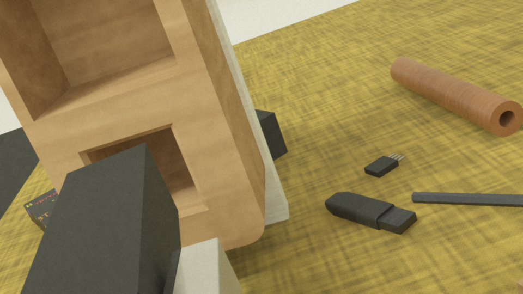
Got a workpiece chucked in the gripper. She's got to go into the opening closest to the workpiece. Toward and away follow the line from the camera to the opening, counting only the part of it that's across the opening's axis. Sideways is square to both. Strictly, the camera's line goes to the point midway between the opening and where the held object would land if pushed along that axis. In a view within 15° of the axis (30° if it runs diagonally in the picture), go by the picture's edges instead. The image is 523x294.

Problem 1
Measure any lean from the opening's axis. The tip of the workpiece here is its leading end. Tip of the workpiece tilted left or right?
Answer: Left
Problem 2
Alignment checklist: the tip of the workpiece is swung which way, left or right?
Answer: left
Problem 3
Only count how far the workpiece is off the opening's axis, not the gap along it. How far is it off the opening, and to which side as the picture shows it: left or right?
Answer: 5.1 mm to the left
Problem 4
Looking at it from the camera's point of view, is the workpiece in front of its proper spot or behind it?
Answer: front
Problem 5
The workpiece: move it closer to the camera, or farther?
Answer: Farther
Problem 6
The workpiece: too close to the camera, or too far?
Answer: Too close
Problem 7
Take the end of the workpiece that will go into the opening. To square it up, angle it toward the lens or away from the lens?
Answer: Toward the lens
